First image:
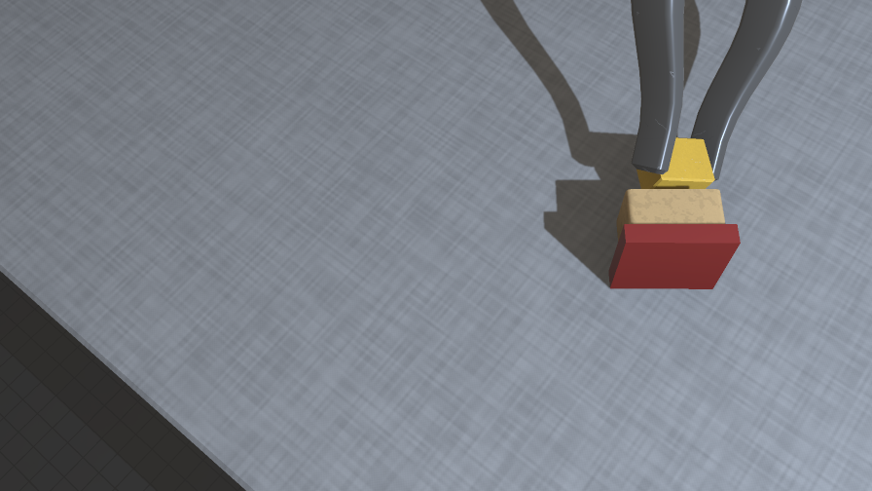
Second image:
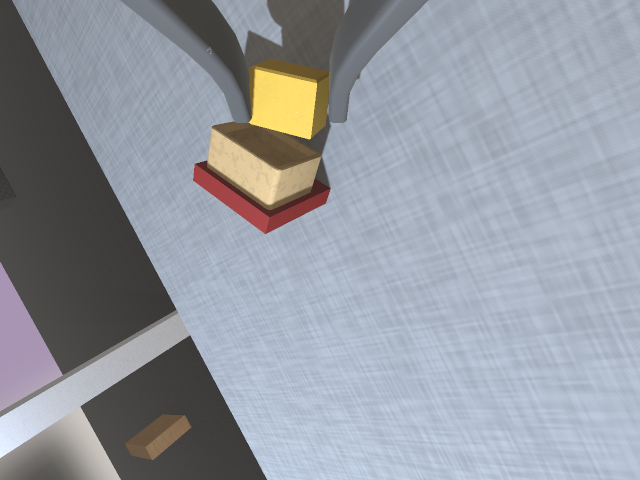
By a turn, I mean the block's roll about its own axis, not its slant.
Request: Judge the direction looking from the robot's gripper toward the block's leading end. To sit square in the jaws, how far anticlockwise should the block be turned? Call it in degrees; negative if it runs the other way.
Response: 20

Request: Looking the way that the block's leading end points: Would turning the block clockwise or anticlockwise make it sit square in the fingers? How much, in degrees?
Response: 20 degrees anticlockwise

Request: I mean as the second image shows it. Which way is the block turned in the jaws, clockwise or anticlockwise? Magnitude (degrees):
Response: 20 degrees clockwise
